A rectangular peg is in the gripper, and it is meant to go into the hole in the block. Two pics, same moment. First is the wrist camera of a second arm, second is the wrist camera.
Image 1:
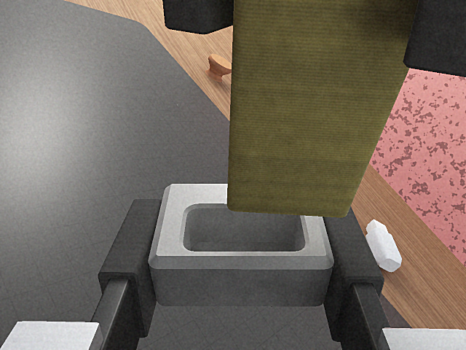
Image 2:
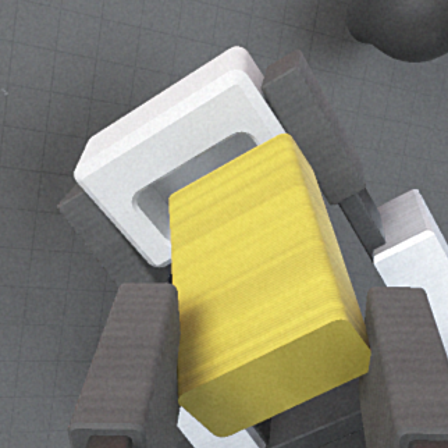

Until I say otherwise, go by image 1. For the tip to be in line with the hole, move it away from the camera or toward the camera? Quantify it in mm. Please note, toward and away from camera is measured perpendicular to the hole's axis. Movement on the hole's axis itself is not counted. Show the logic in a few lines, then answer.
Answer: Image 1: tip at (286, 192), hole at (243, 226)
Image 2: tip at (241, 187), hole at (206, 192)
Let g be the gap along the axis, d the offset away from image 1's camera, and s the offset to the right in image 1
s ≈ 10.2 mm
In image 1 it looks 8.5 mm out along the axis: 0.7 g + 0.71 d - 0.05 s = 8.5
In image 2 it looks -1.9 mm out along the axis: 0.48 g - 0.73 d - 0.49 s = -1.9
Solving: g = 10.3 mm, d = 2.5 mm
=> toward, 2.5 mm

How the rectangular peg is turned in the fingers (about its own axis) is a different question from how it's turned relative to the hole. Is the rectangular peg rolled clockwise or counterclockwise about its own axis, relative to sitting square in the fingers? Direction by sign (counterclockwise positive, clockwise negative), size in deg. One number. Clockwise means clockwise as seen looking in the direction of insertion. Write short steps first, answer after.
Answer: Across its tip, its midline runs from (227, 189) to (344, 196)
Square in the fingers, that would run from (236, 169) to (341, 219)
So it's rolled about 30° counterclockwise
=> 30

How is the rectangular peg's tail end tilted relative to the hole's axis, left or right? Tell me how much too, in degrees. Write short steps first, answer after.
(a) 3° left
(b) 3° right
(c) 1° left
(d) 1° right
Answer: Tip at (286, 192)
30 mm back along its center line: (307, 91)
If it were straight, that would be at (298, 79)
The difference has a component of 8.3 px right
At about 5.16 px/mm, that's 8.3 / 5.16 = 1.6 mm
Its tail end leans asin(1.6 / 30) = 3° that way, so its tip points left
=> b

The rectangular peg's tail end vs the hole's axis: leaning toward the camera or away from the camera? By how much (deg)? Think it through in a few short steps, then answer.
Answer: If it were straight, the rectangular peg would be seen about 50° from end-on
It's seen about 42° from end-on
Its tail end leans 50 - 42 = 8° toward the camera, so its tip points away from the camera
=> toward, 8°

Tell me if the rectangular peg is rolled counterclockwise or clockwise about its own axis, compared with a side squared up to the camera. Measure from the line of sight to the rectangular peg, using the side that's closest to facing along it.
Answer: counterclockwise

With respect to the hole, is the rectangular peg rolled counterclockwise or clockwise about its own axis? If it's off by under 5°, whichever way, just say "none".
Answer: none

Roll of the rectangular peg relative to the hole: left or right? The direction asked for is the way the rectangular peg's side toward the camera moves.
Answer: left
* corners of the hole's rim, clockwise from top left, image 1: (187, 205), (298, 205), (307, 249), (181, 248)
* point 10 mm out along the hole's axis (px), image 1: (244, 197)
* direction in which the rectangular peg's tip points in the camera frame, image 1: [-0.03, 0.69, 0.73]
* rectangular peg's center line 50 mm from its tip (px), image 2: (275, 369)
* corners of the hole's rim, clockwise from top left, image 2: (130, 199), (245, 130), (283, 185), (171, 248)
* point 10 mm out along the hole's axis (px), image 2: (204, 214)
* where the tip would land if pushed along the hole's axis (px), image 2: (241, 165)
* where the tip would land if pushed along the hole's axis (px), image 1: (282, 222)

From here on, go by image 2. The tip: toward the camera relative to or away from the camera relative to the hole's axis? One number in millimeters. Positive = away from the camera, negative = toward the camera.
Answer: -7.5
